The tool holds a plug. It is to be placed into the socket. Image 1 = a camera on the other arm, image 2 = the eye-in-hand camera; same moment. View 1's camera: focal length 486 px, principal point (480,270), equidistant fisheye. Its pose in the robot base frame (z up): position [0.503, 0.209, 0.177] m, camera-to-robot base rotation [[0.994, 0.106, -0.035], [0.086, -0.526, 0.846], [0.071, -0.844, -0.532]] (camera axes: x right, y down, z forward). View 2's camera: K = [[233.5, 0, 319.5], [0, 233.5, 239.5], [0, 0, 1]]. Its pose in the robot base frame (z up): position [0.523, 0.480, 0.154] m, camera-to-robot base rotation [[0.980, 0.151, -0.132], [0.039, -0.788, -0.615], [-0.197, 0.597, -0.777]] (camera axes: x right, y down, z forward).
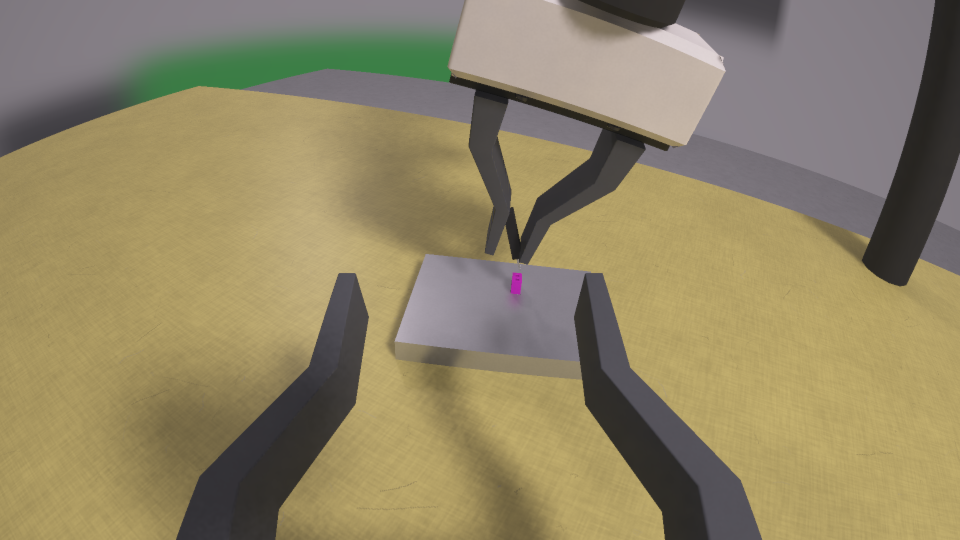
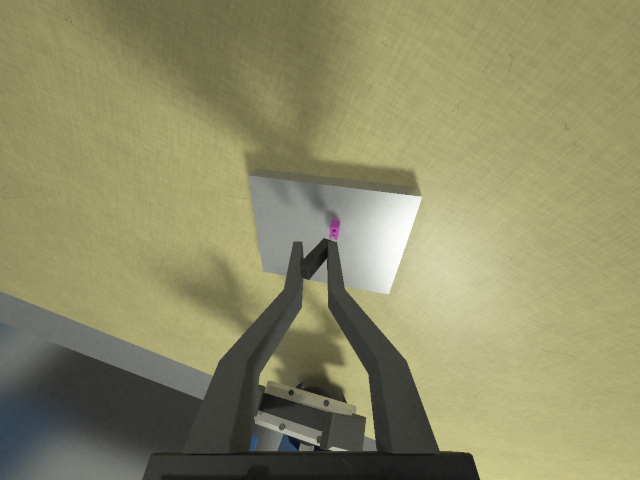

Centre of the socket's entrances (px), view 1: (517,277)
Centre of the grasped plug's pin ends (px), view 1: (519,268)
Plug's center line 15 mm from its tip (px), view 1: (514,240)
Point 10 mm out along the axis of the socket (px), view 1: (519,259)
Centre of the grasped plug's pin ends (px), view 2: (333,239)
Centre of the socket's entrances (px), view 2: (333,233)
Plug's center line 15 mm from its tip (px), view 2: (320,254)
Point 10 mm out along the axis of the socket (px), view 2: (330,244)
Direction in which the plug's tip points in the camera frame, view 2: [0.46, -0.47, 0.75]
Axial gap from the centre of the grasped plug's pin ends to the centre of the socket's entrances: 5.0 mm
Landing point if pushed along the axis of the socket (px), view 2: (334,233)
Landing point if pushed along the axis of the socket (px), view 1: (518,277)

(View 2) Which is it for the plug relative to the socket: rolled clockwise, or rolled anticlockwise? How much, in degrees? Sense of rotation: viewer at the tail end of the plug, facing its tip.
Hard to tell from this view: probably between 17 deg clockwise and 18 deg anticlockwise. A closer look or another angle would help.

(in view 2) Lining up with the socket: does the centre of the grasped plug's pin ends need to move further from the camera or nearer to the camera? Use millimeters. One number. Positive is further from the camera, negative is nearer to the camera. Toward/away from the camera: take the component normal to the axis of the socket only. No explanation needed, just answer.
+0.1

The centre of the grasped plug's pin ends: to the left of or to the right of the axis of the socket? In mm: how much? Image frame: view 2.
0.7 mm right

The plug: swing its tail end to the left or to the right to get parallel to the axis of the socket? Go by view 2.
Right

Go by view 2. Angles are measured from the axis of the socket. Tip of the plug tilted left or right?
Right
